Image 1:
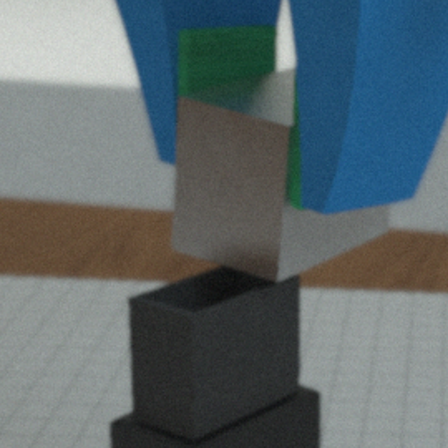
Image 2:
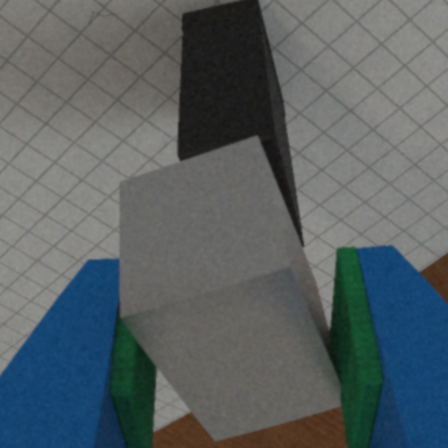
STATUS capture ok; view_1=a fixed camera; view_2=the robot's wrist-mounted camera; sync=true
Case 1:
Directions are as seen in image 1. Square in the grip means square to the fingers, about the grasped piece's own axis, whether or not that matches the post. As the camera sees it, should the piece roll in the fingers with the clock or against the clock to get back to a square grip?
with the clock

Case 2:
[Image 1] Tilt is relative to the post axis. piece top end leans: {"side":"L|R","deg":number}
{"side":"R","deg":4}

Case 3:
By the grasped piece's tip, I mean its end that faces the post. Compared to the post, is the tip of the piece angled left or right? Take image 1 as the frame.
Left.

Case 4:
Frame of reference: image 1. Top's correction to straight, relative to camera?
3° away from the camera.

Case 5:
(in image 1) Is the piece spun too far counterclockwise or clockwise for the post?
Counterclockwise

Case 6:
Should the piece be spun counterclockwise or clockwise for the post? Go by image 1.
Clockwise

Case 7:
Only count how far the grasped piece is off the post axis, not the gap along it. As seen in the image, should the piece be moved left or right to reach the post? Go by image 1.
Left

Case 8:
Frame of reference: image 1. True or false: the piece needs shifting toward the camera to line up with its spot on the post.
True

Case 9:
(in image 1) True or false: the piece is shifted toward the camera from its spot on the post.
False
